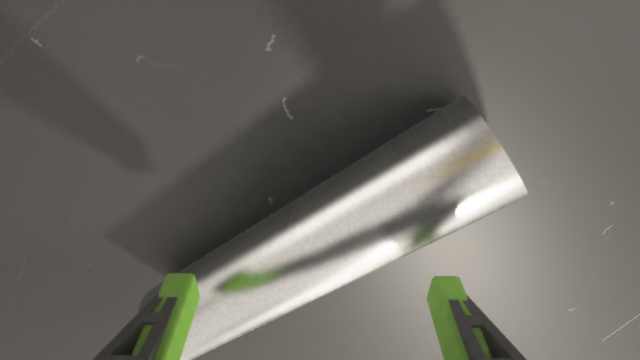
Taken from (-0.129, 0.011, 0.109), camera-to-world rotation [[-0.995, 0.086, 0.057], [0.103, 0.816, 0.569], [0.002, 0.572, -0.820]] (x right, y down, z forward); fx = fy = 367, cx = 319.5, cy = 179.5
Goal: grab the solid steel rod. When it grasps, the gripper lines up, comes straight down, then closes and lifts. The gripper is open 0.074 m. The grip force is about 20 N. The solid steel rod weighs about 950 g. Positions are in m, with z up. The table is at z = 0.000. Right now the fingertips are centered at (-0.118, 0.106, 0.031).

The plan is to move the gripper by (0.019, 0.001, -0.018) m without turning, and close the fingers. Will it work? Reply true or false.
false

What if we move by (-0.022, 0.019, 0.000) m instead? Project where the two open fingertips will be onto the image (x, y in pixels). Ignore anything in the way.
(277, 316) and (490, 318)

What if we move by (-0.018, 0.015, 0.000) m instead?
(261, 310) and (477, 313)

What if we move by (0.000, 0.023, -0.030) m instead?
(233, 263) and (407, 265)

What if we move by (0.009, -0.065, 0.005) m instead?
(60, 105) and (414, 111)
